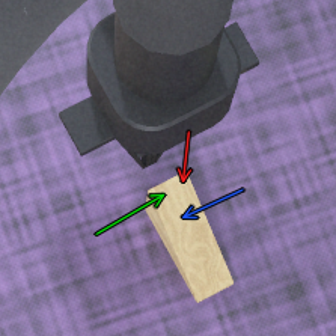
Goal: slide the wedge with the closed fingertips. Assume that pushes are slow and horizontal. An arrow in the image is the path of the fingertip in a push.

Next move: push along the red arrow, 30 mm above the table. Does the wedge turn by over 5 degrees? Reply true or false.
false
